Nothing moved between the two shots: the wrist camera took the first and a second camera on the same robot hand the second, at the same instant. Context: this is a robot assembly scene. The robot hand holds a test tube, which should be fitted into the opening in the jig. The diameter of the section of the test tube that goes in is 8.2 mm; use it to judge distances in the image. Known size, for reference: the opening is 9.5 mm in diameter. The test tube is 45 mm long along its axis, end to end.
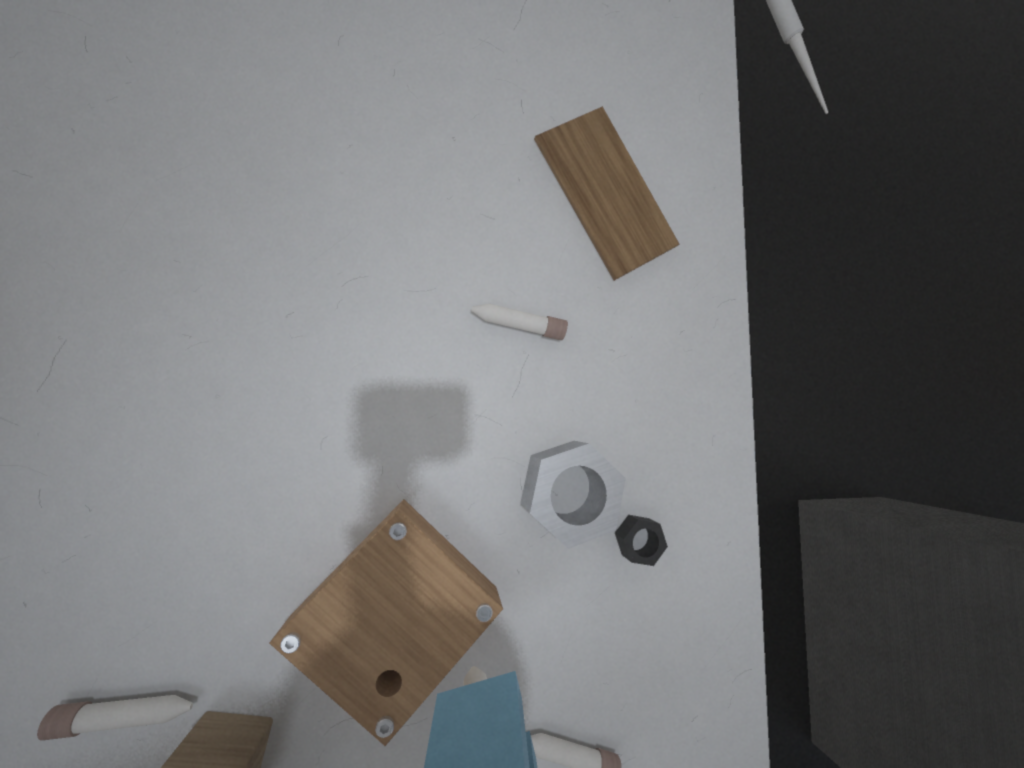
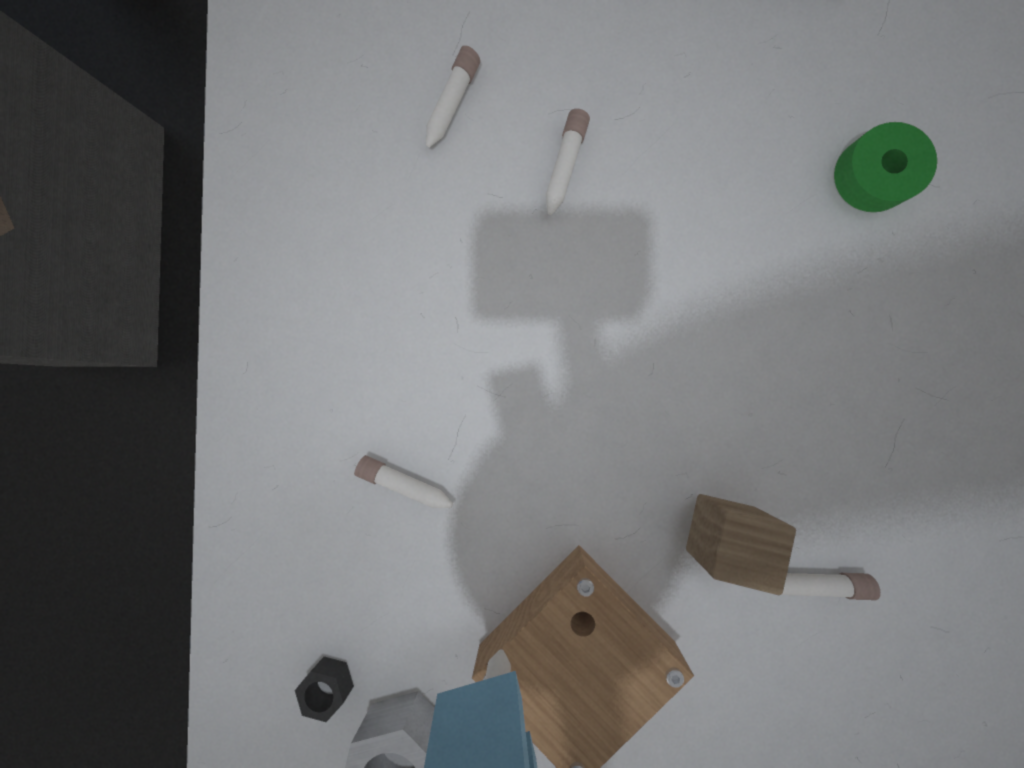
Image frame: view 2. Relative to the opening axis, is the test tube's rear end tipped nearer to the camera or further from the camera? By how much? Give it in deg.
2° further

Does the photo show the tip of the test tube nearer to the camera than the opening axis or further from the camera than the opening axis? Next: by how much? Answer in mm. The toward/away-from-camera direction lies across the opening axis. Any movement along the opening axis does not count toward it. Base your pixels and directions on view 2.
5.7 mm further

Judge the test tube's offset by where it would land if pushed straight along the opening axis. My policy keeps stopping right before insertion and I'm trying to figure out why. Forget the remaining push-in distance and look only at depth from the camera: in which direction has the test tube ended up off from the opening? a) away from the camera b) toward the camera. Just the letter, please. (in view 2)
a

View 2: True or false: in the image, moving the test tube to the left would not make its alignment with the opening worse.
False

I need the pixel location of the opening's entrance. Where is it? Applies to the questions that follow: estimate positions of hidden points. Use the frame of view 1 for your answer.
(388, 683)

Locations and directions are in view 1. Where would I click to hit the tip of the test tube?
(473, 669)

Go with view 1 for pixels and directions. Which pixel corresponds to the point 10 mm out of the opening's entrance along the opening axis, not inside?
(384, 702)

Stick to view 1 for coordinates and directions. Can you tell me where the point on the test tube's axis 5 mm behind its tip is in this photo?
(474, 677)

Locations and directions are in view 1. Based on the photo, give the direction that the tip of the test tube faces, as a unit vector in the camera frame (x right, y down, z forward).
[-0.18, 0.12, 0.98]

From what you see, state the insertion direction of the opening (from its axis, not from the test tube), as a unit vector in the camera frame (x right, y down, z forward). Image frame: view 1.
[-0.17, 0.08, 0.98]

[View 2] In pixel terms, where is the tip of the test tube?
(501, 652)

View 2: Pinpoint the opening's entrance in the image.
(582, 624)

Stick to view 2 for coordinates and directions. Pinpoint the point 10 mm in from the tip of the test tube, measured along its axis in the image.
(498, 672)

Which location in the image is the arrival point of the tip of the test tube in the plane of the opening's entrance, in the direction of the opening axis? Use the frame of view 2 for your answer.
(503, 638)

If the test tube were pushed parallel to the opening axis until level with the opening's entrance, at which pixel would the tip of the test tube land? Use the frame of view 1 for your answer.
(471, 655)
